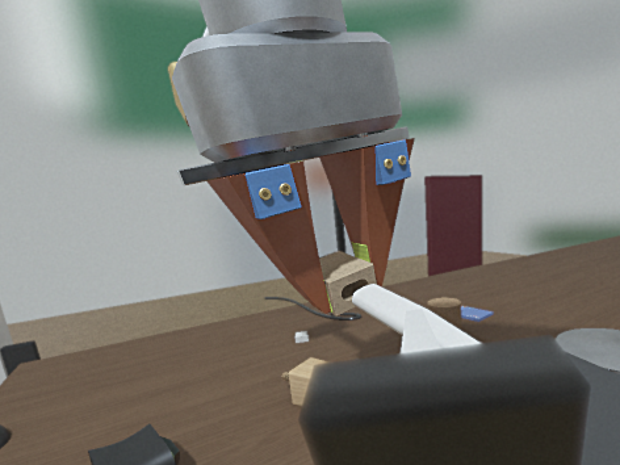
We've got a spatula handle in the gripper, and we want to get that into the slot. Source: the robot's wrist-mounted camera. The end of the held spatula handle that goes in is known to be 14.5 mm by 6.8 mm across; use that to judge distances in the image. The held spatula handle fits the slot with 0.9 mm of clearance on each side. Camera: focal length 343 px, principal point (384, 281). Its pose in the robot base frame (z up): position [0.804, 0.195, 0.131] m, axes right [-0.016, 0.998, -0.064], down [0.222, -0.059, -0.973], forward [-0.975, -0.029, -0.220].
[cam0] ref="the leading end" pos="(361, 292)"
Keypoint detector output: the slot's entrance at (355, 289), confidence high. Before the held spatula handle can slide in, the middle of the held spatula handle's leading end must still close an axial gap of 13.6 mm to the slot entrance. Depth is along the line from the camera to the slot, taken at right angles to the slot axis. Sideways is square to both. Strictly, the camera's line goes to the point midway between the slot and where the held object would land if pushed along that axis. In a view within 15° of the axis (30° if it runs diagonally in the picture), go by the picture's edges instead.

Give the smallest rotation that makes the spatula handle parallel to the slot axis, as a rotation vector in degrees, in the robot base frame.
[0, 0, 1]
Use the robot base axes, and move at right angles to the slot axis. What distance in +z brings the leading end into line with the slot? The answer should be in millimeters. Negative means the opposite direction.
-3.5
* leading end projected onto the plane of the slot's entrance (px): (346, 285)
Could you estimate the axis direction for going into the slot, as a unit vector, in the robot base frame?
[-0.80, -0.59, 0.11]
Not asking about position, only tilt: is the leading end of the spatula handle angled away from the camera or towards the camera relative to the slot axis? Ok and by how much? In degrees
away, 1.3°
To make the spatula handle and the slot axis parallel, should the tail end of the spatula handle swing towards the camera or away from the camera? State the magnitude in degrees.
away, 1.3°
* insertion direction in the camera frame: [-0.58, -0.25, 0.77]
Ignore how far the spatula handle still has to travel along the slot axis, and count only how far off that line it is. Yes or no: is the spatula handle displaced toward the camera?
Yes
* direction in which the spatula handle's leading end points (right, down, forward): [-0.56, -0.25, 0.79]
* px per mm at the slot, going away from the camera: 1.6
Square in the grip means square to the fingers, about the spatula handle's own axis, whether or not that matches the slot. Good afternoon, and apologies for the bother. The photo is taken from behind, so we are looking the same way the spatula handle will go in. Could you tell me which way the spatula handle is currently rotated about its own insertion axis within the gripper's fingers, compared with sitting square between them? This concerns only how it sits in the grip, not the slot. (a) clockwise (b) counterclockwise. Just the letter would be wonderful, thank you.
b
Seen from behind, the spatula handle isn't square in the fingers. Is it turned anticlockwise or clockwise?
anticlockwise
